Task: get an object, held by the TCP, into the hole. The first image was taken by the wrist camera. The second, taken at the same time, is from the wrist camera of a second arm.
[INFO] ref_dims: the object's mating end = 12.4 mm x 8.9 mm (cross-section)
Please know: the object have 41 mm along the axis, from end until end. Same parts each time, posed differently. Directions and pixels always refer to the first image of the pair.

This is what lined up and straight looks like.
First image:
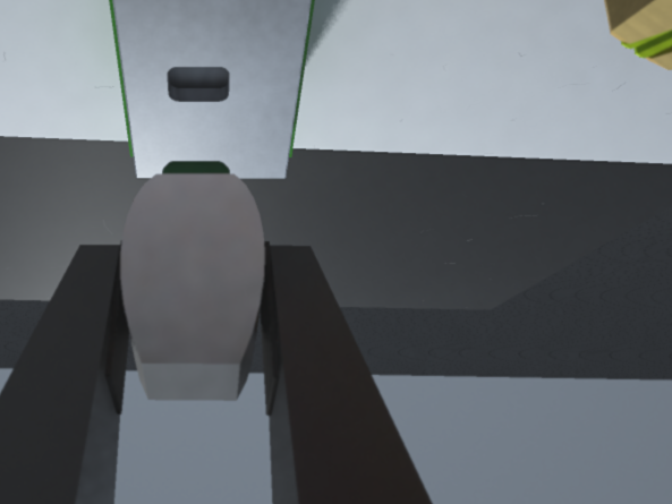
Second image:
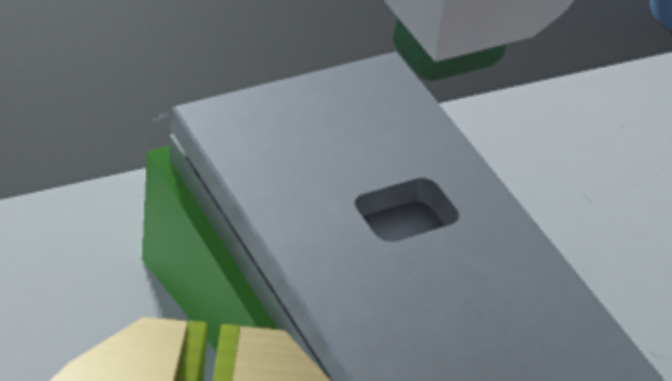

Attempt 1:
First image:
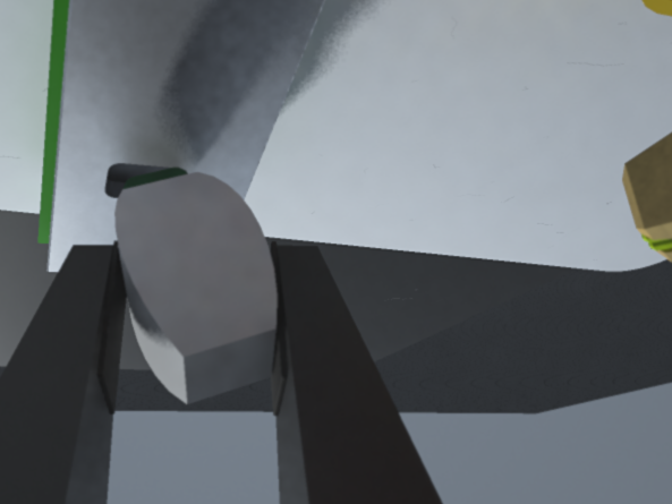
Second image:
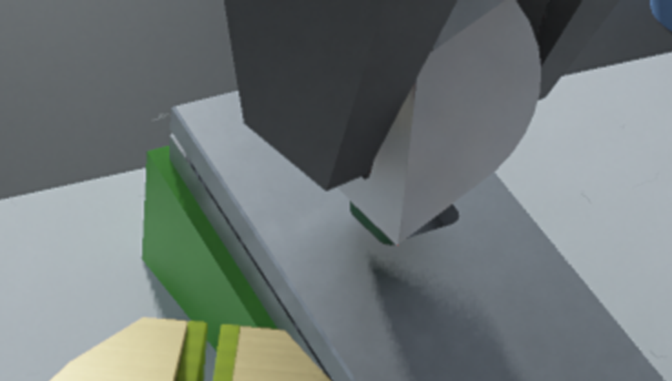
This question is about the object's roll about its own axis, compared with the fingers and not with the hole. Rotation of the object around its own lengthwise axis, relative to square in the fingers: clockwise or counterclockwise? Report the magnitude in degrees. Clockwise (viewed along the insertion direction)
1.2° counterclockwise
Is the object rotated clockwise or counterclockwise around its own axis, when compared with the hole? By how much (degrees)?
13.5° counterclockwise
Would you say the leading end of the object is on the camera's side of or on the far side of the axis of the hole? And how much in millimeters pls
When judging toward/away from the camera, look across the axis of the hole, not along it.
0.8 mm to the camera's side
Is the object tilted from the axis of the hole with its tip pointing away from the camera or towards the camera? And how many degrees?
4.8° away
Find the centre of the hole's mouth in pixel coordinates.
[140, 183]
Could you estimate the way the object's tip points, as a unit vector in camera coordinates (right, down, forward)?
[-0.32, -0.64, 0.70]

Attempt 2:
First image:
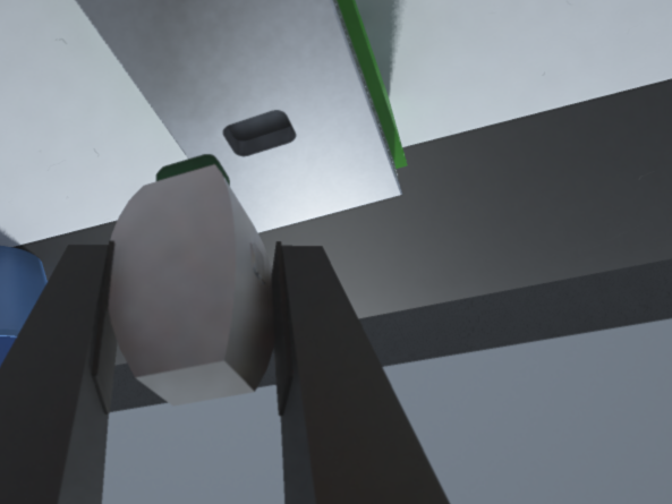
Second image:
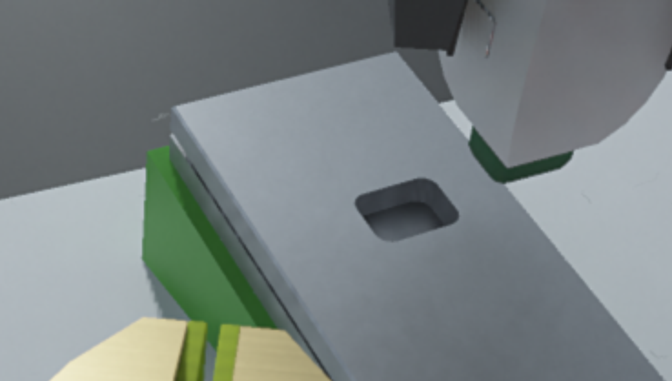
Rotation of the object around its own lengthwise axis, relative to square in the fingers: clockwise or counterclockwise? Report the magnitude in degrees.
22.3° counterclockwise
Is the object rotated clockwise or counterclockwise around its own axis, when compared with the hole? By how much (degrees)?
2.7° clockwise
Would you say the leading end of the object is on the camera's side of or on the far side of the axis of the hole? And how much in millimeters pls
0.7 mm to the camera's side
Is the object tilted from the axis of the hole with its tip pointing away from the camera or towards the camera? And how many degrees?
2.1° towards
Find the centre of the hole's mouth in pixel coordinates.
[259, 134]
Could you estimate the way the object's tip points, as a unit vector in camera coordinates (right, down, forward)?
[-0.02, -0.78, 0.62]

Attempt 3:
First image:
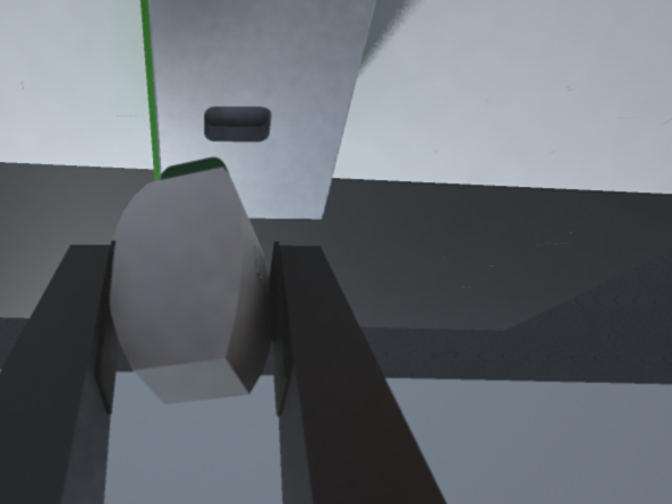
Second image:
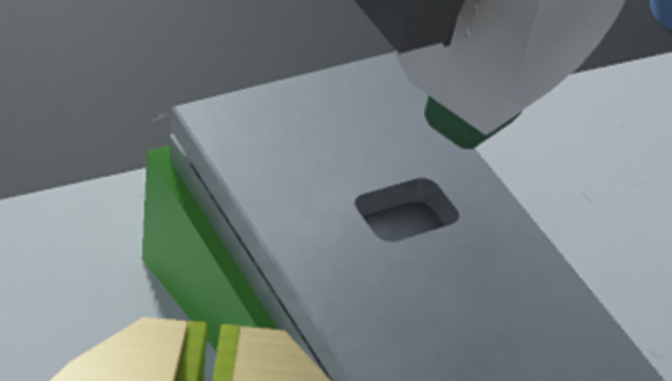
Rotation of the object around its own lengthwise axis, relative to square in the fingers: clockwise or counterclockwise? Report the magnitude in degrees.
17.6° counterclockwise
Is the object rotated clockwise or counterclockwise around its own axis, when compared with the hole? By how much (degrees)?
18.4° counterclockwise
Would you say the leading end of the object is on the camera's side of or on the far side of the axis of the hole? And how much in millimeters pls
0.7 mm to the far side
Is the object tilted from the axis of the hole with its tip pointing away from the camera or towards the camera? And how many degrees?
0.0°
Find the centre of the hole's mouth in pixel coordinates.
[237, 124]
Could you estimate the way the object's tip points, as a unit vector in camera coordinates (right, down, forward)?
[0.01, -0.76, 0.65]

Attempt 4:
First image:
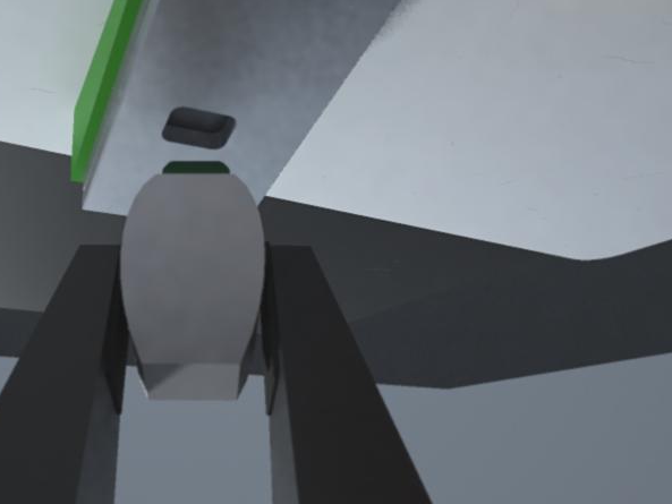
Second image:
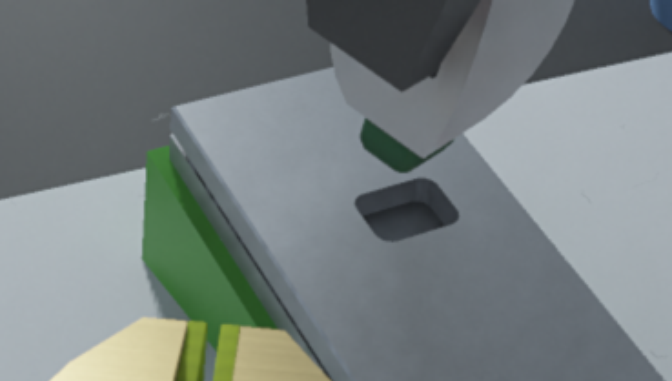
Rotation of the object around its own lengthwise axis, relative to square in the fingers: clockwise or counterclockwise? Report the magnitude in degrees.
0.0°
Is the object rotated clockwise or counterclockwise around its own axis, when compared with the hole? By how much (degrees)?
20.6° counterclockwise
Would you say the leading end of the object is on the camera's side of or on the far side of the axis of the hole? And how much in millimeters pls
3.4 mm to the far side
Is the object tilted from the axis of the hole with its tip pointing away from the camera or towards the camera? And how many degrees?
2.3° away
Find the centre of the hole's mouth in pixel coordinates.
[199, 129]
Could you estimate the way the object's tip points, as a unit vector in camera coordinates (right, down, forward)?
[0.01, -0.76, 0.65]

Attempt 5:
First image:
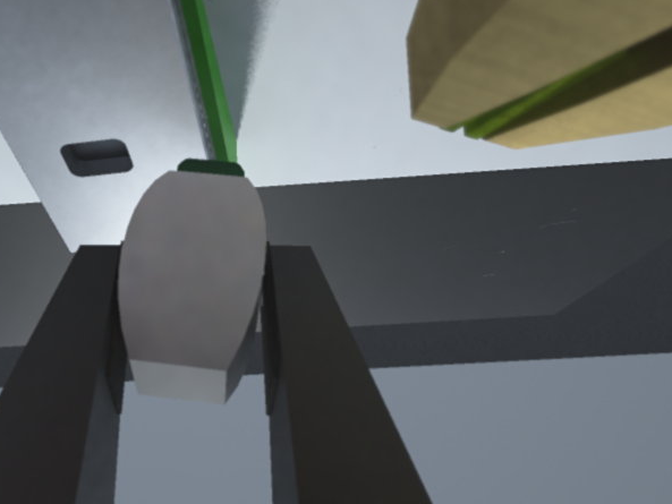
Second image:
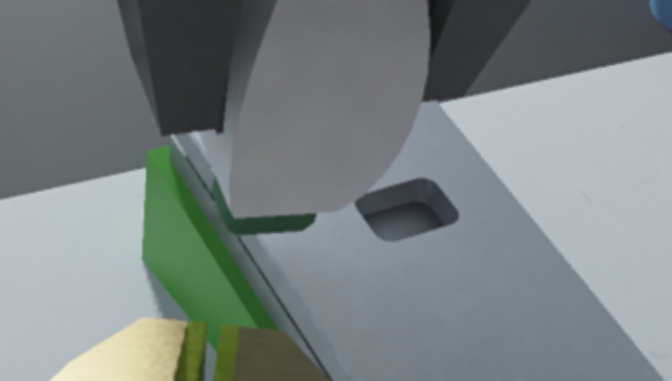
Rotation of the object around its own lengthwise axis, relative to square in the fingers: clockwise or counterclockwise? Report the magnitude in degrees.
0.1° counterclockwise
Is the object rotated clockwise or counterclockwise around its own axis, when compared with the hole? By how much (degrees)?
9.4° clockwise
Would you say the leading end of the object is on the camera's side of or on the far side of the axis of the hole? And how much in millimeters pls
5.6 mm to the camera's side
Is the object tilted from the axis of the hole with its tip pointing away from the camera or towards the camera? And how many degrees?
2.2° towards
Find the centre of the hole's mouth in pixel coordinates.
[97, 158]
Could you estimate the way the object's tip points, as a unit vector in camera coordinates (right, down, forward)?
[0.13, -0.77, 0.63]
